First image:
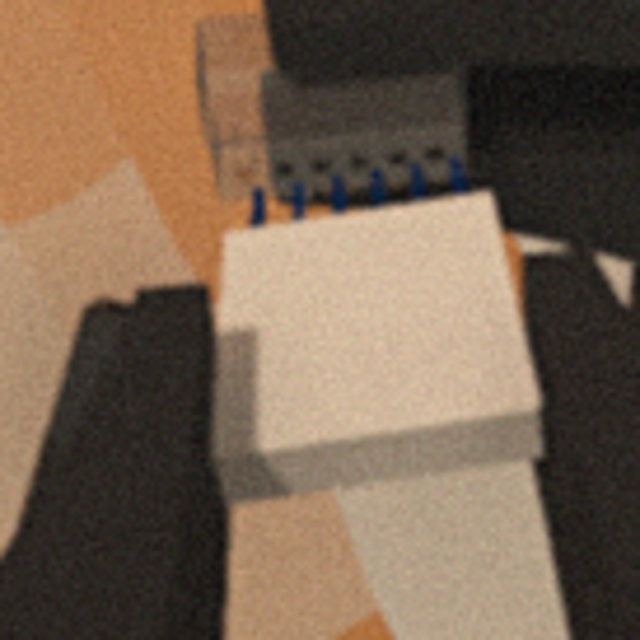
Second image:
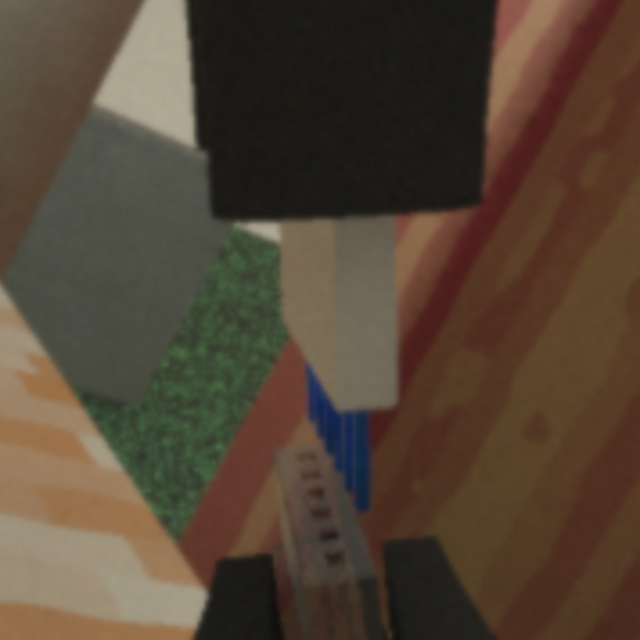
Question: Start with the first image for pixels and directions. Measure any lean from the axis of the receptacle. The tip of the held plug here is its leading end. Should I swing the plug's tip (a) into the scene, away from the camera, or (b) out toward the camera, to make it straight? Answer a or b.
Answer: b
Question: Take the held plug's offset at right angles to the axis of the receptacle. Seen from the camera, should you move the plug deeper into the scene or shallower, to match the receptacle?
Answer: Deeper
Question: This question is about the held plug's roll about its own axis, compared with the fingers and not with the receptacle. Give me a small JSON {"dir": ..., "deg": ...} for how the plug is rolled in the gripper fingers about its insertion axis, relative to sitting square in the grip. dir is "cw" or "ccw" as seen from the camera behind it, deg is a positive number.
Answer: {"dir": "ccw", "deg": 4}
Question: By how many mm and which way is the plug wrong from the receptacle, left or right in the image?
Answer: 1.3 mm right
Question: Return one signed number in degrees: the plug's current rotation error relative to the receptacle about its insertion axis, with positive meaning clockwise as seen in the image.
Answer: -4
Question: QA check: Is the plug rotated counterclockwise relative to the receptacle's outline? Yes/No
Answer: Yes
